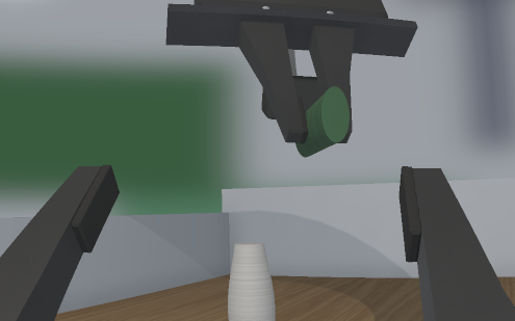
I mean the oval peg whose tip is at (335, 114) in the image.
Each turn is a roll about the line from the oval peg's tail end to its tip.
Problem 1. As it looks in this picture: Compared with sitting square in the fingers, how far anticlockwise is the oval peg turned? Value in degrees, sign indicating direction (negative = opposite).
1
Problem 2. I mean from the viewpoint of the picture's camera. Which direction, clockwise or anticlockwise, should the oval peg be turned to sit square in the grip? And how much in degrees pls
1° clockwise
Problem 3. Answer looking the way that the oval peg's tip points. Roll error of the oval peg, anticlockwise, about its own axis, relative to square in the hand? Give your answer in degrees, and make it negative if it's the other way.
-1
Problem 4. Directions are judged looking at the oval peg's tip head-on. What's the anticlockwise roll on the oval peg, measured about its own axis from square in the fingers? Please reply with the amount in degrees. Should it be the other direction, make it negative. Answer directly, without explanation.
1
